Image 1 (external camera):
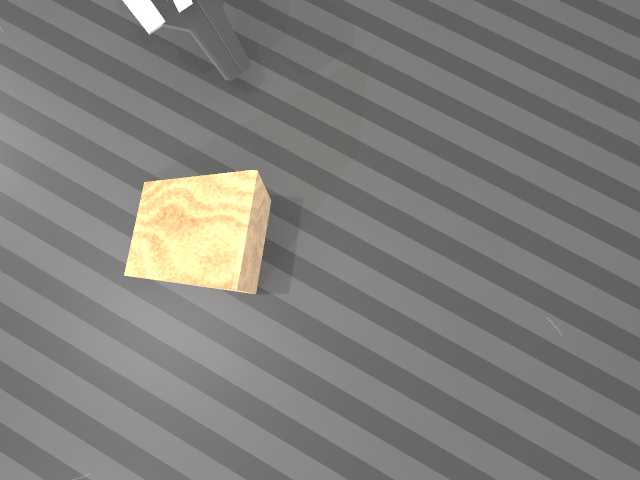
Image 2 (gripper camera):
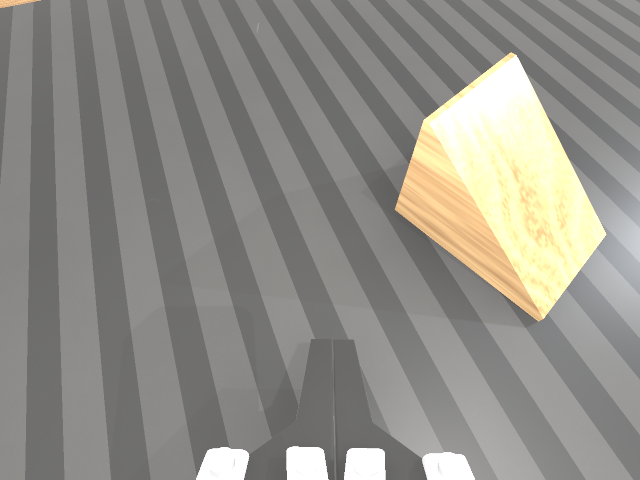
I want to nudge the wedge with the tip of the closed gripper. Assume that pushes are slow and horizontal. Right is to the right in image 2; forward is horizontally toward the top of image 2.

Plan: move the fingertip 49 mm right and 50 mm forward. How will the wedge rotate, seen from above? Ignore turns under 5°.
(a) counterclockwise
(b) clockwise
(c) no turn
c

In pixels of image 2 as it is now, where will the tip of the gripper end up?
[466, 215]
